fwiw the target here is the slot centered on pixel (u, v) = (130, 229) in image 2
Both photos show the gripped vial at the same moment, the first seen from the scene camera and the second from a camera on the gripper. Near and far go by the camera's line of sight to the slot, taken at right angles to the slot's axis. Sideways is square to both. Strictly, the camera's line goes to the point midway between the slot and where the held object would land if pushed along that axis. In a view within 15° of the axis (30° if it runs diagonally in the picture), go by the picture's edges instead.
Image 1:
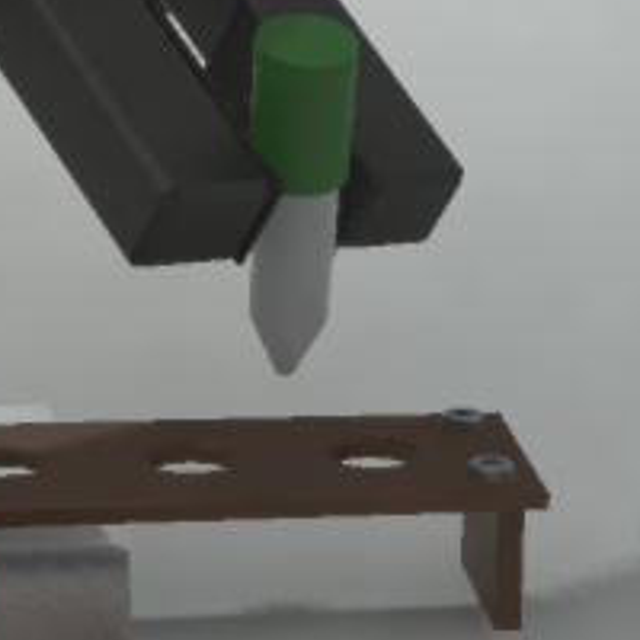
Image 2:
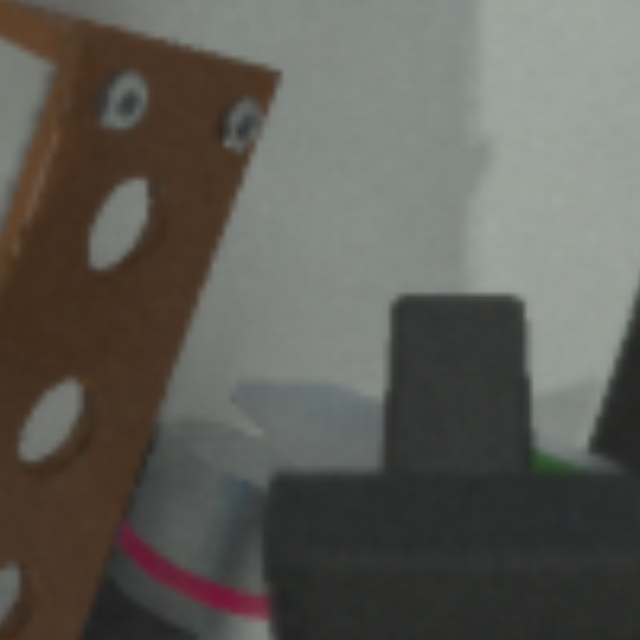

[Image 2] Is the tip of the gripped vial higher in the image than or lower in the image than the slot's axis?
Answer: Lower

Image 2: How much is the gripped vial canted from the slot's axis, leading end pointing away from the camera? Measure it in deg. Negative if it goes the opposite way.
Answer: -19

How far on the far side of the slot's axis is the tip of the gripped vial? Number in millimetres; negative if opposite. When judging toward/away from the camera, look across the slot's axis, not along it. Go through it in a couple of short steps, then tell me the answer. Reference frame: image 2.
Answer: Image 2: leading end at (235, 391), slot at (130, 229)
Image 1: leading end at (284, 370), slot at (372, 452)
Let g be the gap along the axis, d the offset away from image 2's camera, and s the offset downward in image 2
s ≈ 8.1 mm
In image 2 it looks 15.0 mm out along the axis: 0.81 g + 0.58 d - 0.02 s = 15.0
In image 1 it looks 8.5 mm out along the axis: 0.95 g - 0.31 d + 0.04 s = 8.5
Solving: g = 11.8 mm, d = 9.7 mm
=> 9.7
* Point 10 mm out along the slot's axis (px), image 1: (373, 365)
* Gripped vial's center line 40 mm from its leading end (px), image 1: (307, 40)
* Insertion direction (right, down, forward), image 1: [-0.06, 0.93, 0.37]
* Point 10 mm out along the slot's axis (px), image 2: (214, 275)
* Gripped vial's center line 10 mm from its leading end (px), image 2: (337, 432)
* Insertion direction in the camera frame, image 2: [-0.82, -0.31, 0.48]
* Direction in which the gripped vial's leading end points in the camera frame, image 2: [-0.93, -0.33, 0.15]
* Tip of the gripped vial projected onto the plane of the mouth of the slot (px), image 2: (140, 336)
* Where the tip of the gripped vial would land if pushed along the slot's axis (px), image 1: (284, 474)

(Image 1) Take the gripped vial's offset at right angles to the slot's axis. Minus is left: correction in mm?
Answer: 9.5 mm

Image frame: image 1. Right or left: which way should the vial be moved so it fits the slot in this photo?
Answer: right
